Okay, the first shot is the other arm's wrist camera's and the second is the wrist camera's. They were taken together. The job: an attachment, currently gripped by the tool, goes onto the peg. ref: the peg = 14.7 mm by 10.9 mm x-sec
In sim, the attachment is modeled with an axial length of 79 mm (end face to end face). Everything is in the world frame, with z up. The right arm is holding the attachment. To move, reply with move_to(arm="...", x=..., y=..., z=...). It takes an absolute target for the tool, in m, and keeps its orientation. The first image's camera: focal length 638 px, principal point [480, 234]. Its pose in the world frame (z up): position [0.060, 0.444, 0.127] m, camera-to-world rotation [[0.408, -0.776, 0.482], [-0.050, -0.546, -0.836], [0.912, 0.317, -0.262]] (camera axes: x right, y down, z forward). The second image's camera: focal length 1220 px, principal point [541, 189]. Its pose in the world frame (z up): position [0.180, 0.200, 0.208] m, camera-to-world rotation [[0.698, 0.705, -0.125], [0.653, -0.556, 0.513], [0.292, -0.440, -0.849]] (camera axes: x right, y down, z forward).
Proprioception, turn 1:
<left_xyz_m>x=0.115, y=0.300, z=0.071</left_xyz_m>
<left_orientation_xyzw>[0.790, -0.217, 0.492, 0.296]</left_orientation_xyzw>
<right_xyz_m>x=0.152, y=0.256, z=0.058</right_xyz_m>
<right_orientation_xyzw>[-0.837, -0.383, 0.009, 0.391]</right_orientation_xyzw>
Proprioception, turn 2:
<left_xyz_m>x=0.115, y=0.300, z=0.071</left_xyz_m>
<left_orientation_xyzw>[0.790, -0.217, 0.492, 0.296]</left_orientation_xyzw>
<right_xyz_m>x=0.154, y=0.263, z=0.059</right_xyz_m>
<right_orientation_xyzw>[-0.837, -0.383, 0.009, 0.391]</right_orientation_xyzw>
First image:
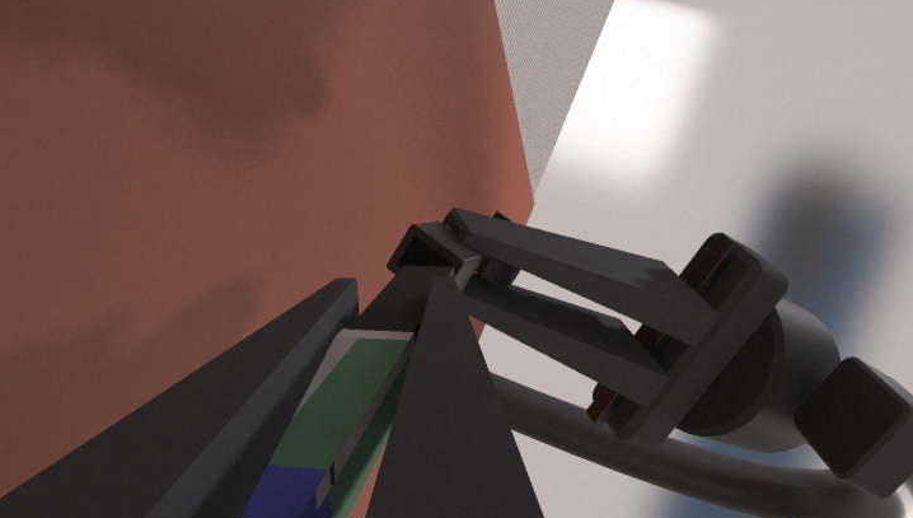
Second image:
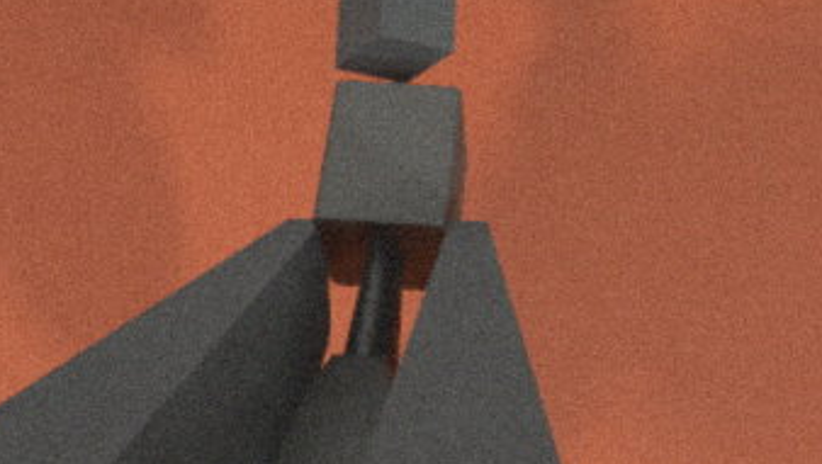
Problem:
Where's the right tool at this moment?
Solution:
x=0.154, y=0.263, z=0.059

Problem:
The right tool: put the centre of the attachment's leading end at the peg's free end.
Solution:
move_to(arm="right", x=0.148, y=0.266, z=0.064)
